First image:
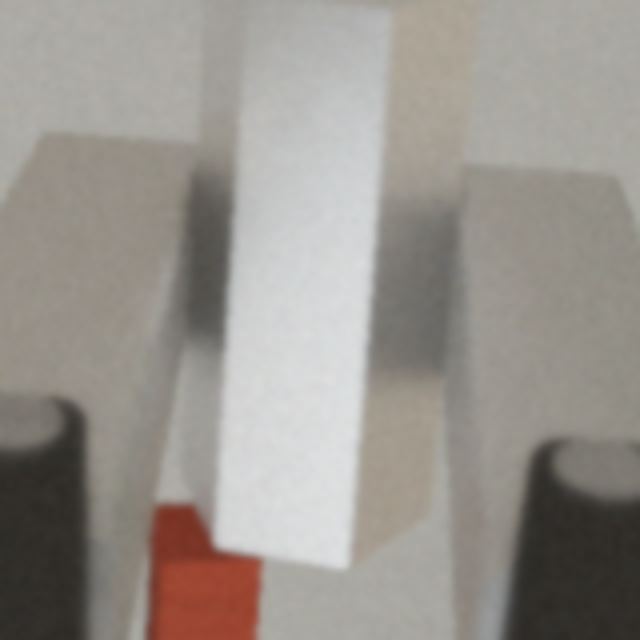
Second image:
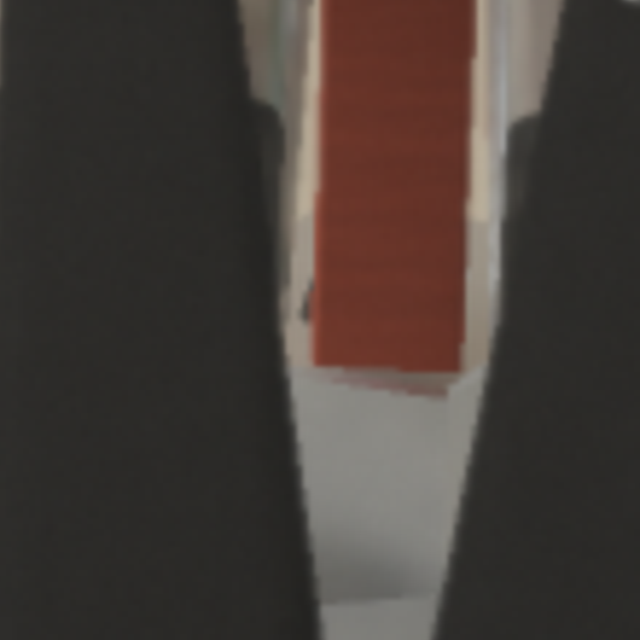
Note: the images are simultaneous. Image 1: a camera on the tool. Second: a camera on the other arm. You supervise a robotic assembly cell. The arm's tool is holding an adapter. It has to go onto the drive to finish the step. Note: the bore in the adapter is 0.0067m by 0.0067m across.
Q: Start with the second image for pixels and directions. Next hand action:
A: Turn the adapter 9 deg clockwise, as seen from its tail end. Move the adapter 5.9 mm toward the viewer. Then guide it straight on.
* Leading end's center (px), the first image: (303, 498)
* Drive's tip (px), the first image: (206, 530)
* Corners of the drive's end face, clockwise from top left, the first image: (149, 503), (249, 499), (264, 559), (160, 564)
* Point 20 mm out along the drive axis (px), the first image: (222, 238)
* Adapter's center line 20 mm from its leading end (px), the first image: (324, 204)
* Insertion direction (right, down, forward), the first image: [-0.06, 0.95, 0.31]
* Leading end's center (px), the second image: (385, 289)
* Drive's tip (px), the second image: (388, 325)
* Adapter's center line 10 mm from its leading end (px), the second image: (378, 487)
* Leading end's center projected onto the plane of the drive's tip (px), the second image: (387, 246)
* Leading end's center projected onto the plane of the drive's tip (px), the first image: (301, 528)

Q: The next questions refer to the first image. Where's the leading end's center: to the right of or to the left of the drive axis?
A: Right

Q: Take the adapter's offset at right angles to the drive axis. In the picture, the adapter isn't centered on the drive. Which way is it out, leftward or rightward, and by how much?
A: Rightward, 5.9 mm
